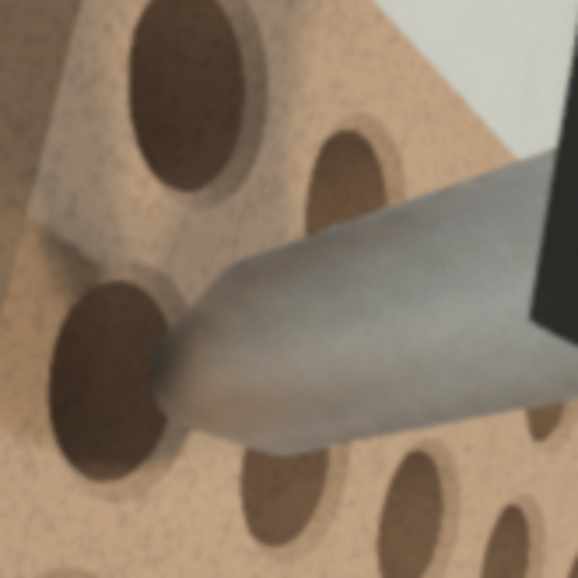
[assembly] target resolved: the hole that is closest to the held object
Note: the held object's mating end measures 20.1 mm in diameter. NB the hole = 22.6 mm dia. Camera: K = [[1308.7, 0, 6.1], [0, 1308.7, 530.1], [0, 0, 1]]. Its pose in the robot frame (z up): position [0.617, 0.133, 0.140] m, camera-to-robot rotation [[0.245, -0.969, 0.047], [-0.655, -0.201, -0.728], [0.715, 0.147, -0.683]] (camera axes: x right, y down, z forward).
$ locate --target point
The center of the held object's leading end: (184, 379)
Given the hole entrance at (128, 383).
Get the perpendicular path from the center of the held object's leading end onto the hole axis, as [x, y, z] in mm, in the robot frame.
[-1.1, 0.5, 0.0]

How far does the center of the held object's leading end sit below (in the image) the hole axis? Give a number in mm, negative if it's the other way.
-1.0

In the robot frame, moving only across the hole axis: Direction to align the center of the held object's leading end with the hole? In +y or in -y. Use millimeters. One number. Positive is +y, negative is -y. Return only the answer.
0.5

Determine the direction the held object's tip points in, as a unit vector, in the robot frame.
[-0.21, -0.19, -0.96]

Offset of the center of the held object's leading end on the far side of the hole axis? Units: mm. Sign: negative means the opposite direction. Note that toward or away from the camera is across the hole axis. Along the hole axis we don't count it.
0.8

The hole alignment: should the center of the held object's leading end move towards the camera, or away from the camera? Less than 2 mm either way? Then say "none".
none

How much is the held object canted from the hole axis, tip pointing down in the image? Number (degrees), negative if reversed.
15

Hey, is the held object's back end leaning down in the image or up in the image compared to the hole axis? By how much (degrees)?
15 deg up

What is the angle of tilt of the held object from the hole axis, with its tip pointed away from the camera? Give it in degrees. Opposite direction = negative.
8

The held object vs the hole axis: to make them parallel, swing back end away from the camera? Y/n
Yes
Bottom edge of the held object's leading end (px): (188, 427)
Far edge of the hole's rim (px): (188, 389)
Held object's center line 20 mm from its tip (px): (334, 338)
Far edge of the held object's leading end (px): (218, 381)
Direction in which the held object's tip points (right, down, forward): [-0.61, 0.11, 0.79]
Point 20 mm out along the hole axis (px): (283, 398)
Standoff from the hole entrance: 7.0 mm
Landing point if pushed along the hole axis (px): (133, 375)
